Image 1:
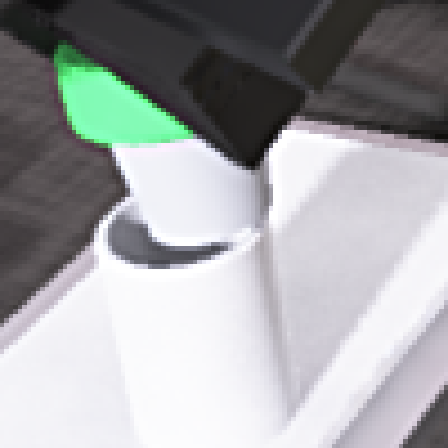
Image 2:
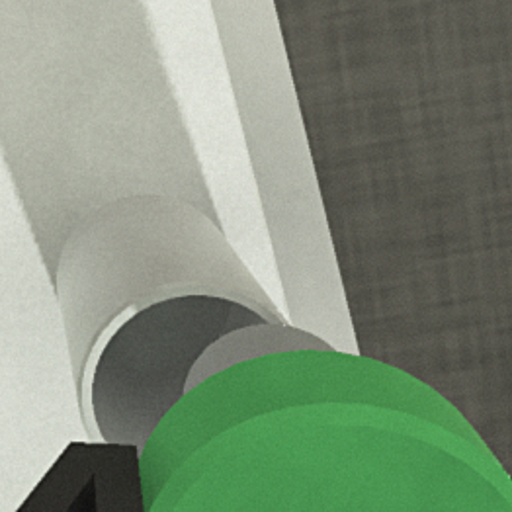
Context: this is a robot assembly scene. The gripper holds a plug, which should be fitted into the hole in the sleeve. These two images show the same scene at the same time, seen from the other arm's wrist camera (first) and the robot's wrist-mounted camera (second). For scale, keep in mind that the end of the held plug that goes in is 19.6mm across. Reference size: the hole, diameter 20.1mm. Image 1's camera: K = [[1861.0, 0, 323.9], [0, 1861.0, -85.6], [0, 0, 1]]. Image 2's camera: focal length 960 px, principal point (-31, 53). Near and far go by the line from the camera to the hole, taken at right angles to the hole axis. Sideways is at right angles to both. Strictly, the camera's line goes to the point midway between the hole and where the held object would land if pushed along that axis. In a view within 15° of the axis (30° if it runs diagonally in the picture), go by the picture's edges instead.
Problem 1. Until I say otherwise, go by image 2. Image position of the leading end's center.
(270, 406)
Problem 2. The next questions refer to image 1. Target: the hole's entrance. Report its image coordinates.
(181, 223)
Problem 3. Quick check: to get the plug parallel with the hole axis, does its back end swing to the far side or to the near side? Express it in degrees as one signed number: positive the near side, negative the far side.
4.9
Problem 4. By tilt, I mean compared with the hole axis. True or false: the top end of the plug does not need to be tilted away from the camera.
True
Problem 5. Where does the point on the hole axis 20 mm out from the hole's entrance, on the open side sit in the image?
(154, 89)
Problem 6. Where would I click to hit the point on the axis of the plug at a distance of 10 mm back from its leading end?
(192, 142)
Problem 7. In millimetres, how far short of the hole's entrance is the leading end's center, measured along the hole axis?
3.6 mm
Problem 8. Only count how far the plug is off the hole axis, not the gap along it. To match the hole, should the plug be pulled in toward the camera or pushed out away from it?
Pushed out
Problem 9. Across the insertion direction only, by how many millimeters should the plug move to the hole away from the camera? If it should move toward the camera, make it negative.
+4.8 mm
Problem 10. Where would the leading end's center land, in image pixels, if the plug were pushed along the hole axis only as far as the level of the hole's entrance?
(216, 236)
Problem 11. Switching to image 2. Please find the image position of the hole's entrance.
(194, 393)
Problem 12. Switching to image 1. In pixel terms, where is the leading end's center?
(211, 212)
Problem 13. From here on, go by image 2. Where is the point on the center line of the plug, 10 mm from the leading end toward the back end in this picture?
(292, 466)
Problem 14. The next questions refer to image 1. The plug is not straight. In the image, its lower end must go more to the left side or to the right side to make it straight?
left
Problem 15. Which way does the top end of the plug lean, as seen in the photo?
Left
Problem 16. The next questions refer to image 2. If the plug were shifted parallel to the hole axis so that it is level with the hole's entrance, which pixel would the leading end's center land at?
(259, 387)
